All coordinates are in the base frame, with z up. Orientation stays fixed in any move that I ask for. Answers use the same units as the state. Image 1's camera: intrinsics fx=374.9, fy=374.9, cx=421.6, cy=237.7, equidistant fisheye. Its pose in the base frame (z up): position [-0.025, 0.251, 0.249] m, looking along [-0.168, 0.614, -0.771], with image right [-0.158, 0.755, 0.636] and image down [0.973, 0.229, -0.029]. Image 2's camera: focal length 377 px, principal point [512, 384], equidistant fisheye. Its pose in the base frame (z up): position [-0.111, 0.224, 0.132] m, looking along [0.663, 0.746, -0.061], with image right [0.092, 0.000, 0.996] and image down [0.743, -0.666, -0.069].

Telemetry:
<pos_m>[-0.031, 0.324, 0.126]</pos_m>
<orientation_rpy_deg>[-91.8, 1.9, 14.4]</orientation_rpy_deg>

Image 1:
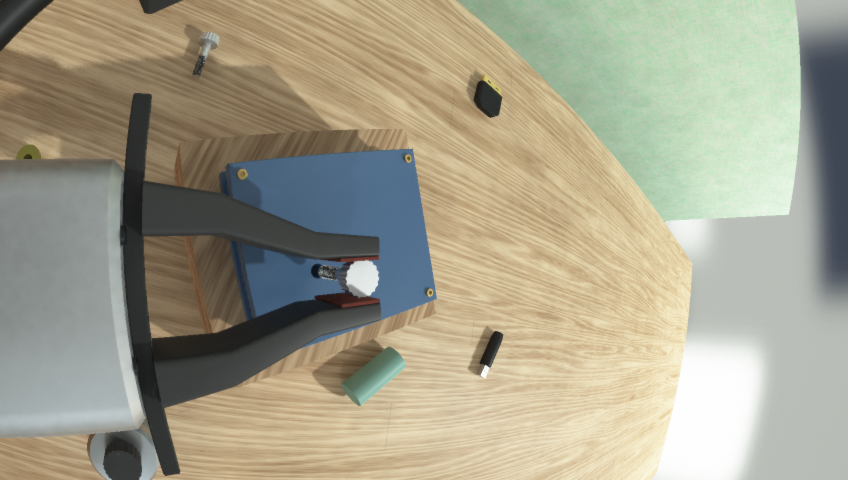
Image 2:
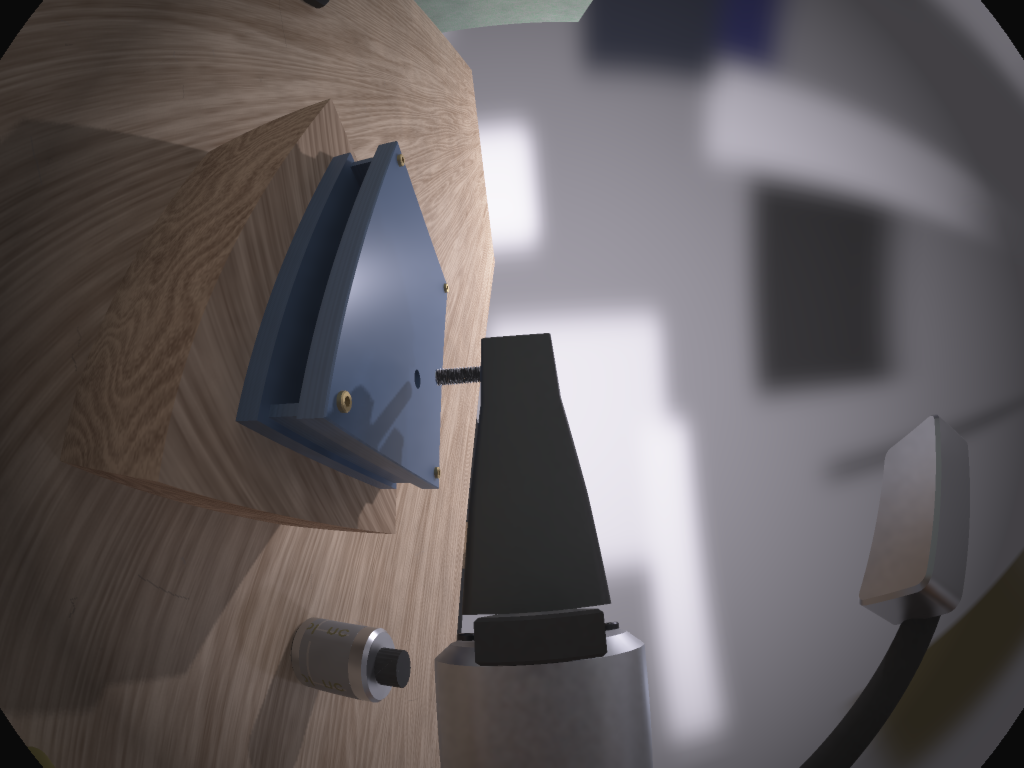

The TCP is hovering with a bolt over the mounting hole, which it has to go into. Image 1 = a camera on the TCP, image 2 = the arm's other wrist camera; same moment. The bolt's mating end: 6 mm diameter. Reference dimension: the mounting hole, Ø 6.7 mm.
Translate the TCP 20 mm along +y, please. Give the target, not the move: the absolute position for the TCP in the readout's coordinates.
[-0.031, 0.344, 0.126]

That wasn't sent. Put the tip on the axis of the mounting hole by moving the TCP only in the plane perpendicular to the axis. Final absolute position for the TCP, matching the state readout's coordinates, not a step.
[-0.031, 0.324, 0.126]
